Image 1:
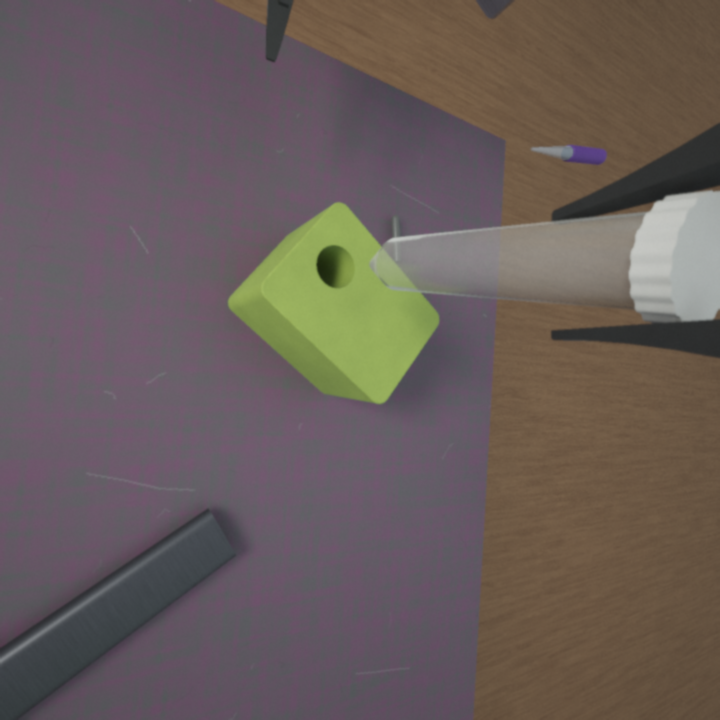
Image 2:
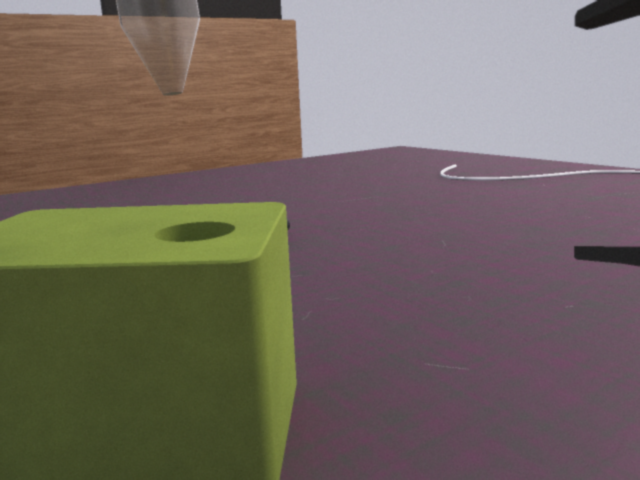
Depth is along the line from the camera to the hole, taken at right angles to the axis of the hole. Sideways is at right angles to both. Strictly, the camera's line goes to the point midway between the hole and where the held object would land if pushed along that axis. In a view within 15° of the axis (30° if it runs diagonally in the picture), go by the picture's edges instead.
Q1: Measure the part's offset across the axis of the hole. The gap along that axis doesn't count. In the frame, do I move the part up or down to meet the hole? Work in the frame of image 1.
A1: up

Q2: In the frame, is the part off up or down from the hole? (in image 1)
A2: down

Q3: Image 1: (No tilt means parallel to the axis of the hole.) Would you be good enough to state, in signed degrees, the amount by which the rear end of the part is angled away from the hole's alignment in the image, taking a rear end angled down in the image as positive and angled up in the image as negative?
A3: +9°

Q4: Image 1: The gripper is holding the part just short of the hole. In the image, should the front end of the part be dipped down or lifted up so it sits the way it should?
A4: down

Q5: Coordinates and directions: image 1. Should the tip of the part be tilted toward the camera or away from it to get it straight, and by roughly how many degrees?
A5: Toward the camera, 4°

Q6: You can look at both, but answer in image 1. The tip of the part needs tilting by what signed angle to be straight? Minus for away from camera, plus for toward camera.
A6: +4°

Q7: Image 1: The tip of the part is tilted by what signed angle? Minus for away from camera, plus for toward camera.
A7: -4°

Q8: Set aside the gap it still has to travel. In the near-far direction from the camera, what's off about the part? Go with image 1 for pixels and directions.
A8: It's too near the camera.
